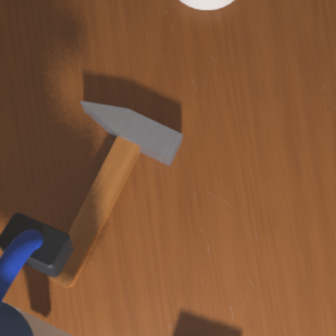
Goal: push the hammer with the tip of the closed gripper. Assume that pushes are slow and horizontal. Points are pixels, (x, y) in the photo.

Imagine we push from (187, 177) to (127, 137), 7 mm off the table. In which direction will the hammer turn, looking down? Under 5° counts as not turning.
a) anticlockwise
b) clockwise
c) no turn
c

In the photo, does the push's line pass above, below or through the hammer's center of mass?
Through it

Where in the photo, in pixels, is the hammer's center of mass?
(134, 139)

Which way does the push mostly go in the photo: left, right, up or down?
left
